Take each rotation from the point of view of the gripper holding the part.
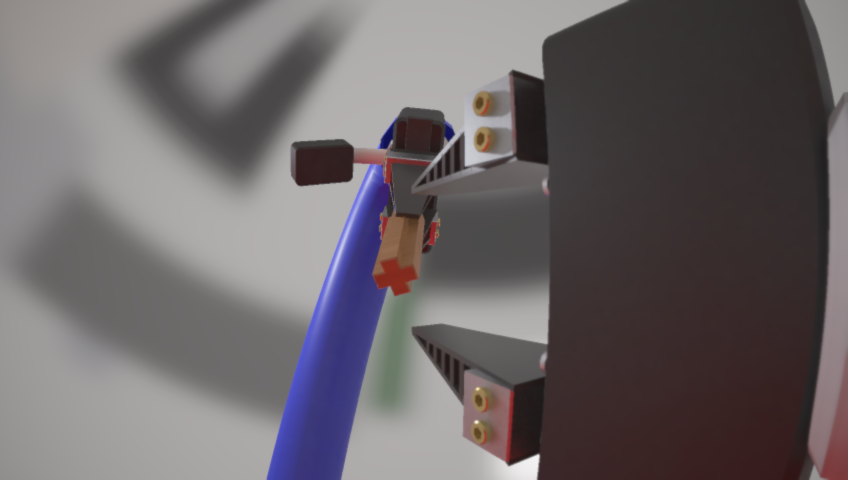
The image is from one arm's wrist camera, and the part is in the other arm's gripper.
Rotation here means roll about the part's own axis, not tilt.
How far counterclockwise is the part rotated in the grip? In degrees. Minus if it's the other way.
-24
